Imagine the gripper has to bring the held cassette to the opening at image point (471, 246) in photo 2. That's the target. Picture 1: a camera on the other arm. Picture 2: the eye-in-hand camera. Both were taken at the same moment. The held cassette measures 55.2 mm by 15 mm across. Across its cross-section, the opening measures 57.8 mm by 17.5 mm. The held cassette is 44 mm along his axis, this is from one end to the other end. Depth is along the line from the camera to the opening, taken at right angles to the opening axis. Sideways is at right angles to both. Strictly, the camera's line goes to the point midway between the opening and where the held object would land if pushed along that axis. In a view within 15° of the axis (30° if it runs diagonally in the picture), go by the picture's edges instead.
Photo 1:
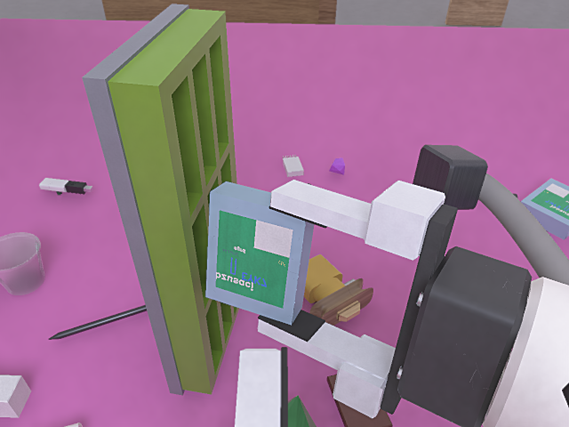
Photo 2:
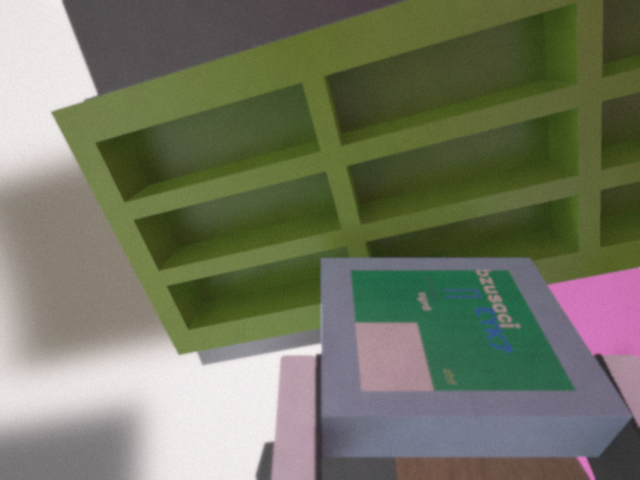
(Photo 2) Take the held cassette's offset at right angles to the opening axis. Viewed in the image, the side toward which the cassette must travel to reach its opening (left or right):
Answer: Right
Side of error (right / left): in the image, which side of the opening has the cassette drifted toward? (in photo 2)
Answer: Left
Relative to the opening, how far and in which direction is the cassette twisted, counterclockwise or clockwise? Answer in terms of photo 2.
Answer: It's twisted 15.6° clockwise.
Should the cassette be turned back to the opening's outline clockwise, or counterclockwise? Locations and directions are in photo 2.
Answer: counterclockwise
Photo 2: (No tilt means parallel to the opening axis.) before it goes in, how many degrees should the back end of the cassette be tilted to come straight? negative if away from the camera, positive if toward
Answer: +11.3°
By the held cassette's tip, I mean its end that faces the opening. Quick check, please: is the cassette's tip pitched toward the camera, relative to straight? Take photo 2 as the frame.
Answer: Yes
